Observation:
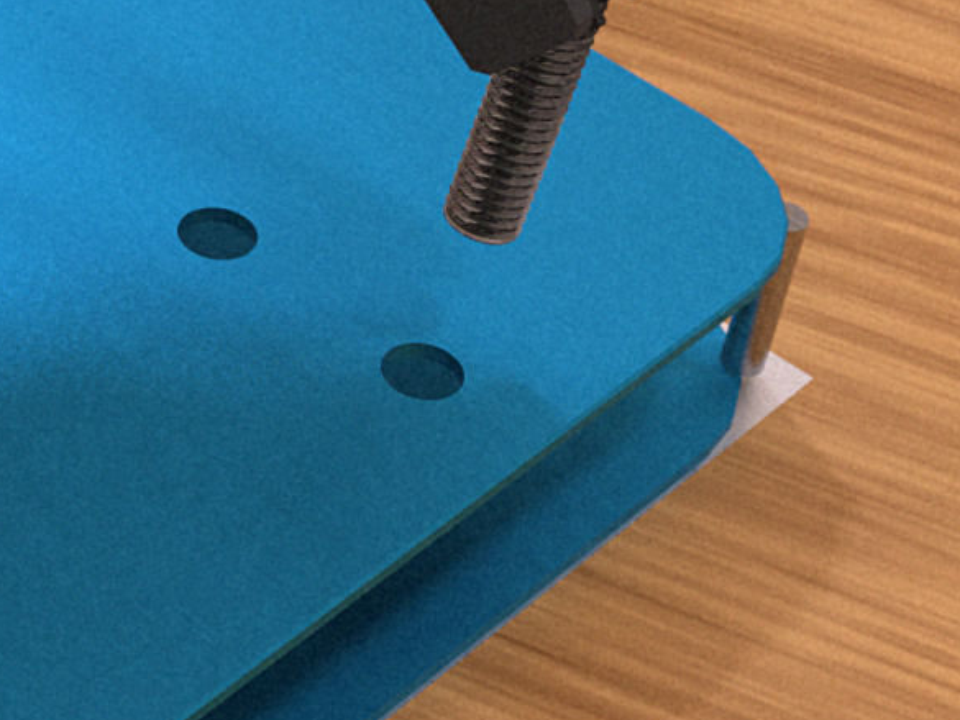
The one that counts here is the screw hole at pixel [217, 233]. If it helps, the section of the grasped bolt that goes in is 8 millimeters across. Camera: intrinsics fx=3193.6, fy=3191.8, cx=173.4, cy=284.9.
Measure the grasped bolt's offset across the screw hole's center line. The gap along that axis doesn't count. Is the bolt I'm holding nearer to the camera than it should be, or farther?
It's nearer than it should be.
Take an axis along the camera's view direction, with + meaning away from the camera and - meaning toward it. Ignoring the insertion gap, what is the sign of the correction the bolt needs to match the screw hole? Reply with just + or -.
+
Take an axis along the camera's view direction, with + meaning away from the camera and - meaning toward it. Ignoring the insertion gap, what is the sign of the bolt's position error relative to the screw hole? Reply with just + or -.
-
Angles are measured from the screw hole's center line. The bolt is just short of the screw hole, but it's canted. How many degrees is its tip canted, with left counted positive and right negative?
+7°
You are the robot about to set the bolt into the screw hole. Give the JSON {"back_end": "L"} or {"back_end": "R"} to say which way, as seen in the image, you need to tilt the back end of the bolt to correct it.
{"back_end": "L"}
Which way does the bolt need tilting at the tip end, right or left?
Right
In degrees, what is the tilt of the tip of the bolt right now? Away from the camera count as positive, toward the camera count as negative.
-7°
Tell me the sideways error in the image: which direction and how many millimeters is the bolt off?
Right, 25 mm
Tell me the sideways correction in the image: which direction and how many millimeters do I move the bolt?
Left, 25 mm
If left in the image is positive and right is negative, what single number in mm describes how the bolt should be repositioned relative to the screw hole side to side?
+25 mm
